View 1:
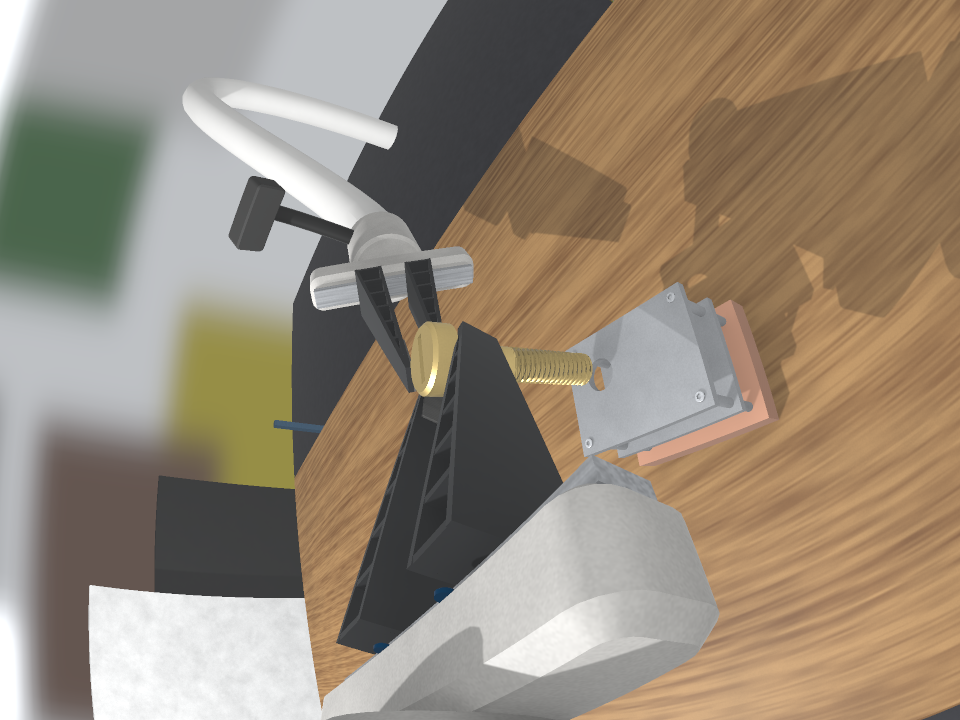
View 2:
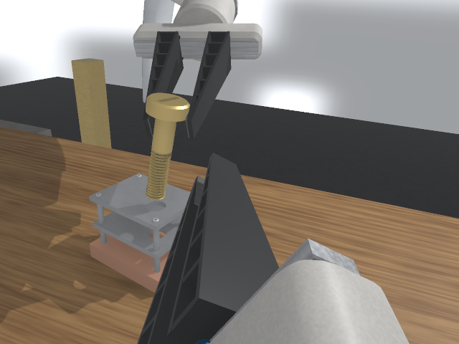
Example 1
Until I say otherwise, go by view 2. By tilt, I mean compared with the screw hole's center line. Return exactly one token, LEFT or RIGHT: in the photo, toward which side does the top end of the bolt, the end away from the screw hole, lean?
RIGHT
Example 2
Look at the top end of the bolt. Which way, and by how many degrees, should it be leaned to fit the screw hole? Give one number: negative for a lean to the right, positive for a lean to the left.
+8°
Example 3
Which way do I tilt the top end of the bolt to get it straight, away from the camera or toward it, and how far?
Away from the camera, 5 degrees
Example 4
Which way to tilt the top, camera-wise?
Away from the camera.
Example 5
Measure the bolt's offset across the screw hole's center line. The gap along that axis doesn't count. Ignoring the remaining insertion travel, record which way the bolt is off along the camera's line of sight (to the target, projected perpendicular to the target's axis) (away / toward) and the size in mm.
Toward, 1.5 mm
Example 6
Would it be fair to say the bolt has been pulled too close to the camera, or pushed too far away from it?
pulled
